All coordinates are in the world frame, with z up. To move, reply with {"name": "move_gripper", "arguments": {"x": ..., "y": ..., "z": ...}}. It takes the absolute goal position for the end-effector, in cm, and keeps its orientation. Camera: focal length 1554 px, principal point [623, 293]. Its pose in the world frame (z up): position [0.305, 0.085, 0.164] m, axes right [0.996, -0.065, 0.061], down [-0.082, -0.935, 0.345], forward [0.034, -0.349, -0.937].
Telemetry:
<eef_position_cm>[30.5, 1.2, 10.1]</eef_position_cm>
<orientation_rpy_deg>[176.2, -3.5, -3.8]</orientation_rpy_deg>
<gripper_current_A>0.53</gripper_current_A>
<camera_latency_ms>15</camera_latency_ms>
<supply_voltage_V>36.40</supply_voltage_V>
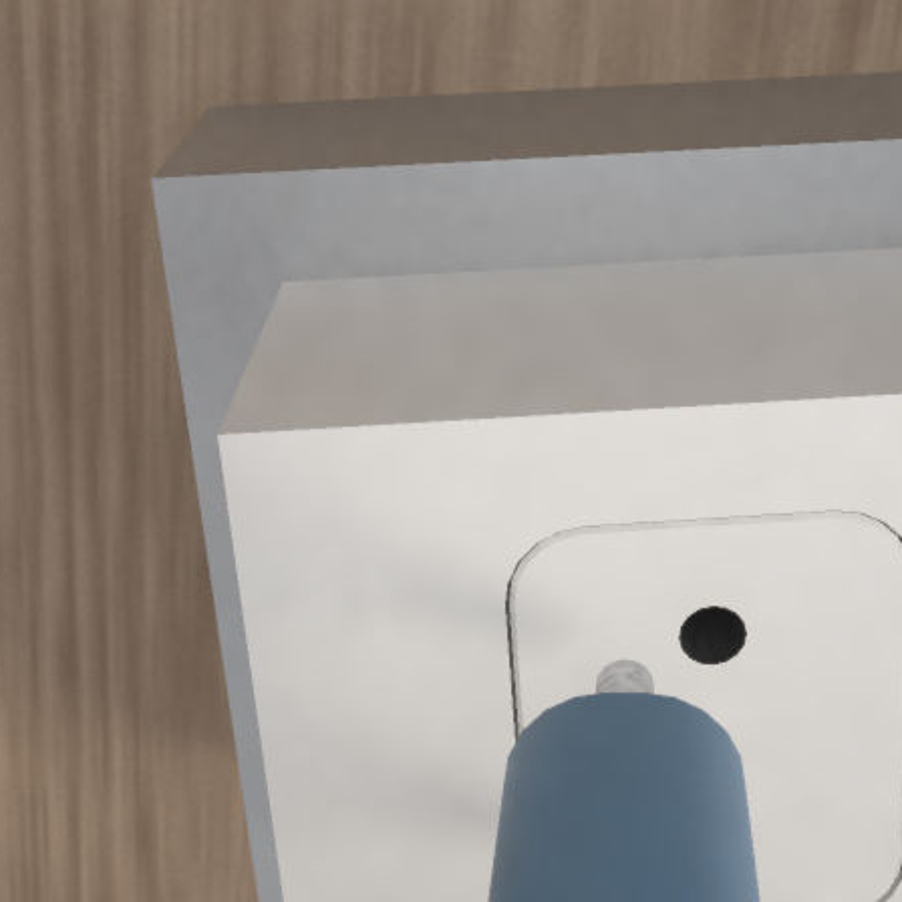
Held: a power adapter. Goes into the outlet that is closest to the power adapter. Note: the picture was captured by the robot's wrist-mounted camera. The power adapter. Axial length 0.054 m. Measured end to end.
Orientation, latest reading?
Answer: [176.2, -3.5, -3.8]
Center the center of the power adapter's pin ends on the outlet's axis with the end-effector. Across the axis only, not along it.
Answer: {"name": "move_gripper", "arguments": {"x": 31.3, "y": 1.3, "z": 10.1}}
